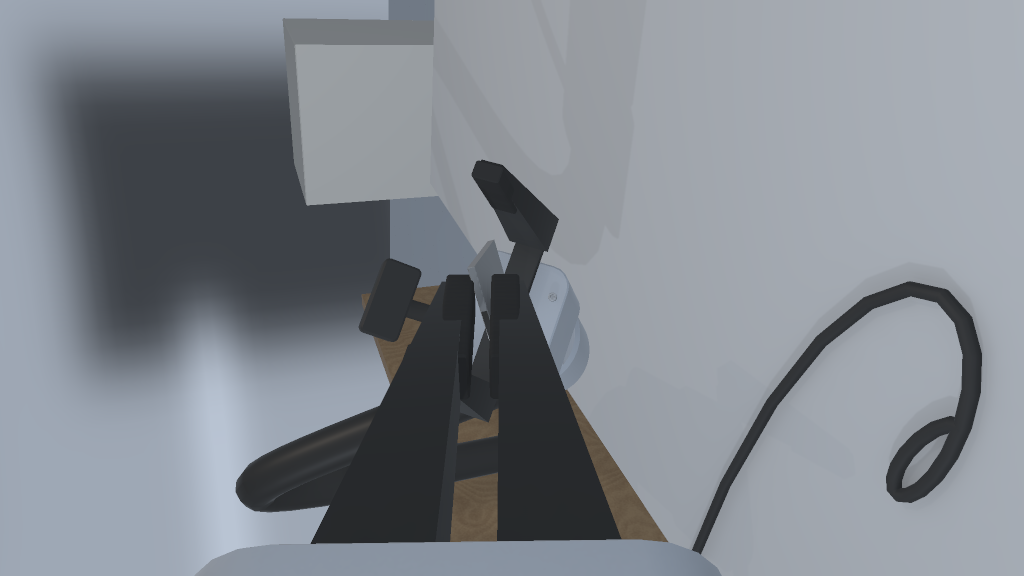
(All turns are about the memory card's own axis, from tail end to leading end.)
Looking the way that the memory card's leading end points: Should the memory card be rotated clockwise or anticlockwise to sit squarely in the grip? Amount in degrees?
Clockwise, 15°
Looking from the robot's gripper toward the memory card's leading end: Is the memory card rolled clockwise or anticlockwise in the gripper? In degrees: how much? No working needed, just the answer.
Anticlockwise, 15°
